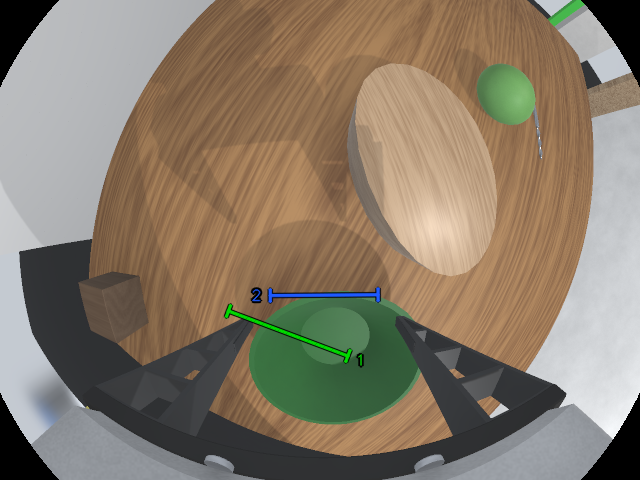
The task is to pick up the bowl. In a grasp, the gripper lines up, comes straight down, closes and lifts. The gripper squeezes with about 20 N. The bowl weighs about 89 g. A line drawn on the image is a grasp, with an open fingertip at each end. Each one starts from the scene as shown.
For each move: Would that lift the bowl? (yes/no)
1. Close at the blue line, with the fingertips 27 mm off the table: no
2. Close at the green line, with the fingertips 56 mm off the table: no
